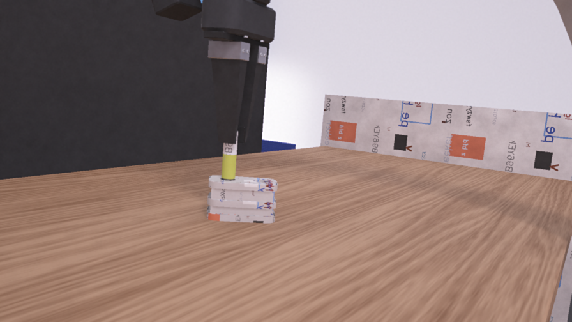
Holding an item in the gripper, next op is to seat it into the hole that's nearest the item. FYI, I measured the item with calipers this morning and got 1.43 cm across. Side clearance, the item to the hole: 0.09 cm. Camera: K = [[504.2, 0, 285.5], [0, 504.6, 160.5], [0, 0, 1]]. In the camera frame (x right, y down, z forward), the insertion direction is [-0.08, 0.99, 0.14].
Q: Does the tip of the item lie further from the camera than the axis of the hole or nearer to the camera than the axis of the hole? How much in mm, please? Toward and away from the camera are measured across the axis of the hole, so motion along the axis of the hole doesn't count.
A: Unclear from this view: probably between 18.0 mm nearer and 6.0 mm further. A closer look or another angle would help.

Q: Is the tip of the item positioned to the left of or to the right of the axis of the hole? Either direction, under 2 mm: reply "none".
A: none

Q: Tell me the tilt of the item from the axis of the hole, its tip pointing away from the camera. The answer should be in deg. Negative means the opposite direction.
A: 0

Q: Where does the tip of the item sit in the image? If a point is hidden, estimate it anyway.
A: [228, 178]

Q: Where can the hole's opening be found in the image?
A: [228, 179]

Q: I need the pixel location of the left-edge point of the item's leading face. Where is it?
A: [221, 177]

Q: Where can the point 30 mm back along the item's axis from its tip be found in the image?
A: [230, 149]

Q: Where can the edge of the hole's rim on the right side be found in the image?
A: [235, 179]

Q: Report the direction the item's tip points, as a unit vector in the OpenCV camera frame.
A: [-0.08, 0.99, 0.14]

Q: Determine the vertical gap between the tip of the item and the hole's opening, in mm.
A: 1.2 mm

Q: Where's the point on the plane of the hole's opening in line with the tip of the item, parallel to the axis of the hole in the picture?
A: [228, 179]

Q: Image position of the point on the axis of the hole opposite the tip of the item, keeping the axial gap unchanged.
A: [228, 178]
